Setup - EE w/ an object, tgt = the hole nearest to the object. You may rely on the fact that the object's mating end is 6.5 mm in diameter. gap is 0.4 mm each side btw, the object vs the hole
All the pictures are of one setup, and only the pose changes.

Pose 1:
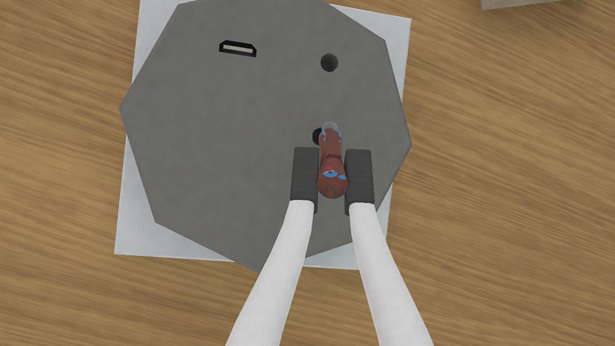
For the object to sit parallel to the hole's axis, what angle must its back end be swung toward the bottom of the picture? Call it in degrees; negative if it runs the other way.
-22
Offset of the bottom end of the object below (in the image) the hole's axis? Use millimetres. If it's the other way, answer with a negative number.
-3
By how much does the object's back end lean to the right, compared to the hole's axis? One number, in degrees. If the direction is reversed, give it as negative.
-12
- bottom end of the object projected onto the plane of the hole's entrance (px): (326, 130)

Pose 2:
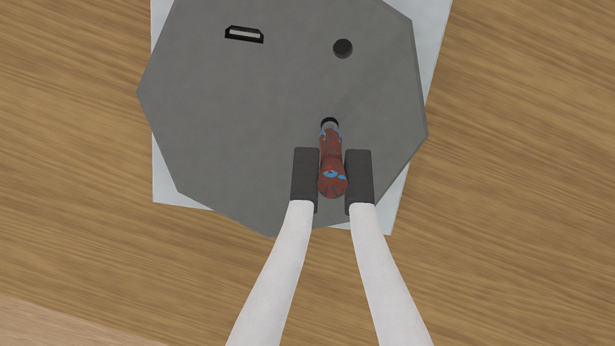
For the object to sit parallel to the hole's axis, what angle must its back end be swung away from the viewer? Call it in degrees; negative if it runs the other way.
0
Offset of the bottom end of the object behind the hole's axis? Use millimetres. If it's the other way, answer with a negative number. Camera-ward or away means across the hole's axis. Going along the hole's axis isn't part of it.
0
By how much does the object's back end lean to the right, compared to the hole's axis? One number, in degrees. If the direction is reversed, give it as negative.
0
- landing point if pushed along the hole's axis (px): (329, 126)

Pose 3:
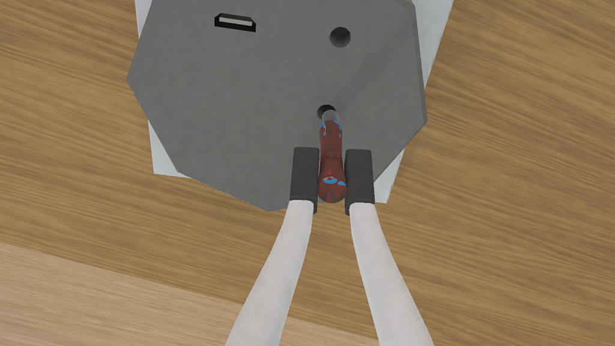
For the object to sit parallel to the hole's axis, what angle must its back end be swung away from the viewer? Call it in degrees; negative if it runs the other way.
5
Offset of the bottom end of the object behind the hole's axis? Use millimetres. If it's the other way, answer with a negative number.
0
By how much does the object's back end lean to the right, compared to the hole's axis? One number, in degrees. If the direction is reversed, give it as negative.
0
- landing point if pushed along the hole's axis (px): (330, 113)
